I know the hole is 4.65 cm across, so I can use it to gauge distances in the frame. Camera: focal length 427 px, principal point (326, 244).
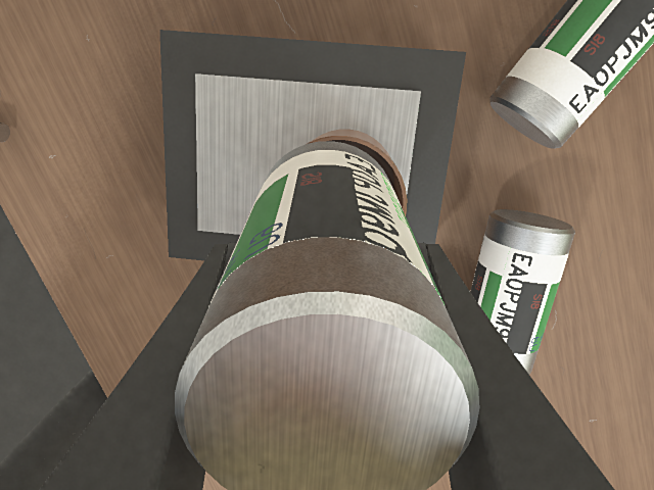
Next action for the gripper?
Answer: Swing the grasped can's tail end 4 degrees left and 8 degrees toward the top of the picture, pivoting on its leading end. Move the grasped can 3.3 mm right and 2.1 mm toward the bottom of the picture. Then guide it straight in.
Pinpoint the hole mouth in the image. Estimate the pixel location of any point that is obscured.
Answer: (338, 205)
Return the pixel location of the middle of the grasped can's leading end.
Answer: (326, 206)
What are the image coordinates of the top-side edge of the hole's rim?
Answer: (339, 139)
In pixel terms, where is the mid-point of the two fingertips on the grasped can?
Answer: (326, 256)
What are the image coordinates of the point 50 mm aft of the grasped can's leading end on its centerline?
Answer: (326, 282)
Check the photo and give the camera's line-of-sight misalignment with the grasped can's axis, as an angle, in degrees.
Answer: 21 degrees
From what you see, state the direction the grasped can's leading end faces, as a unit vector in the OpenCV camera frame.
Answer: [0.00, -0.44, 0.90]
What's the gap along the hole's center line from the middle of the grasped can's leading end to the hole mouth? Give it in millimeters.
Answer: Hard to tell when looking along the axis: roughly 0 to 15 mm. A look from the side would settle it.
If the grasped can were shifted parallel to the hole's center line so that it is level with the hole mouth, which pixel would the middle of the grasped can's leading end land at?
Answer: (329, 199)
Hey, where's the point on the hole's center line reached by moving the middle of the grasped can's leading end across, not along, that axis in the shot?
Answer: (336, 212)
